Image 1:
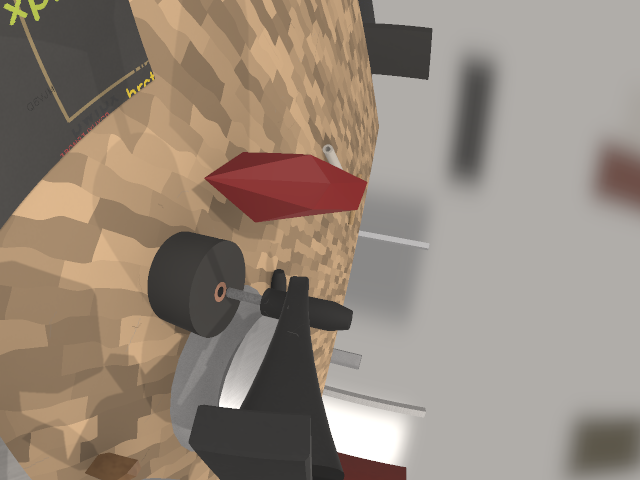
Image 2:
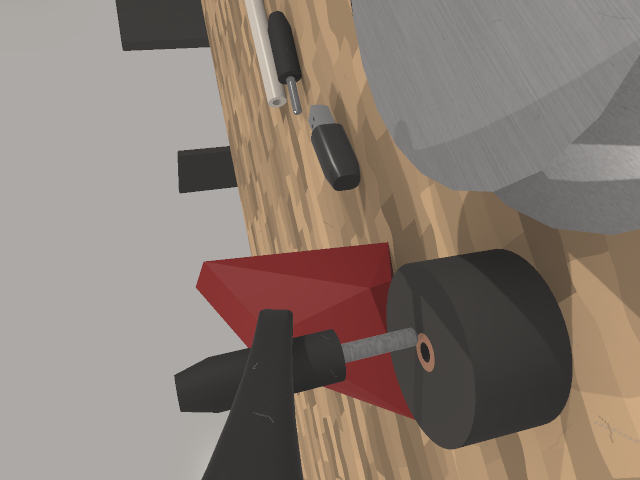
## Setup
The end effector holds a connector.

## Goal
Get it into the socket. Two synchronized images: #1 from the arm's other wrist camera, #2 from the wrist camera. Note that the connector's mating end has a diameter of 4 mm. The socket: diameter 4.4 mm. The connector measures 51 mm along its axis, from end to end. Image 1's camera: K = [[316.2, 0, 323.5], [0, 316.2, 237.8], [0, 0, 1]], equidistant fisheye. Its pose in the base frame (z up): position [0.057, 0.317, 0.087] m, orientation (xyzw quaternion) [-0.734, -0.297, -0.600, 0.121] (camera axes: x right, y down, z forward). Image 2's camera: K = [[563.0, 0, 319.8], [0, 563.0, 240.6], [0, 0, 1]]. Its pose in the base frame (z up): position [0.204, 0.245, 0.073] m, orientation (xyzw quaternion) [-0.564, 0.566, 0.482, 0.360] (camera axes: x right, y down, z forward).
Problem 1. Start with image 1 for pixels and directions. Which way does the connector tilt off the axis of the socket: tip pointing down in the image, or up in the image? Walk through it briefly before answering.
Tip at (227, 292)
50 mm back along its center line: (348, 319)
If it were straight, that would be at (347, 324)
The difference has a component of 4.3 px up in the image
At about 2.78 px/mm, that's 4.3 / 2.78 = 1.5 mm
Its tail end leans asin(1.5 / 50) = 2° that way, so its tip points down in the image
So: down
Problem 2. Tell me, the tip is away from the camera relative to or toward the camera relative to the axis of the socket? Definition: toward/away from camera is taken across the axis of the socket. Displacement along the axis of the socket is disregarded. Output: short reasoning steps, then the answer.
Image 1: tip at (227, 292), socket at (220, 291)
Image 2: tip at (415, 336), socket at (425, 352)
Let g be the gap along the axis, d the offset away from image 1's camera, and s the offset downward in image 1
s ≈ -0.8 mm
In image 1 it looks 2.9 mm out along the axis: 0.86 g + 0.51 d = 2.9
In image 2 it looks -3.8 mm across the axis (down is positive): -1.0 d + 0.05 s = -3.8
Solving: g = 1.1 mm, d = 3.8 mm
So: away
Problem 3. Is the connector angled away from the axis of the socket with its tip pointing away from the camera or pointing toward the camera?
away
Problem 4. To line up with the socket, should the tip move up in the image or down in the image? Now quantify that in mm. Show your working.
Tip at (227, 292), socket at (220, 291)
Gap along the axis ≈ 1.1 mm
Pushed straight in, it lands at (225, 291)
Its miss has a component of 1.9 px up in the image
Scale that way ≈ 2.46 px/mm
Offset = 1.9 / 2.46 = 0.8 mm
So: down, 0.8 mm
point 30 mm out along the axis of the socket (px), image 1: (289, 311)
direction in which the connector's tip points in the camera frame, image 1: [-0.95, -0.14, 0.27]
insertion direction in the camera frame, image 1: [-0.95, -0.18, 0.25]
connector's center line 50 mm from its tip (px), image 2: (181, 392)
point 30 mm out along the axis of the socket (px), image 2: (290, 381)
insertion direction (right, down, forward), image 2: [0.95, -0.14, 0.28]
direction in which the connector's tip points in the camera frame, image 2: [0.95, -0.18, 0.25]
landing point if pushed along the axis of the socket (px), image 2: (419, 335)
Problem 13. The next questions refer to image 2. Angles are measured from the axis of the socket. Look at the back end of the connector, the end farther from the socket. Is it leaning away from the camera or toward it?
Away
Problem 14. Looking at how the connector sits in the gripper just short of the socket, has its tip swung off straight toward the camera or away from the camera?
Its tip has swung 2° toward the camera.
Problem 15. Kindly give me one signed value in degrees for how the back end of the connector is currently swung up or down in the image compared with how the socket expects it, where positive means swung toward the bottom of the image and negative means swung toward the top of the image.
+2°
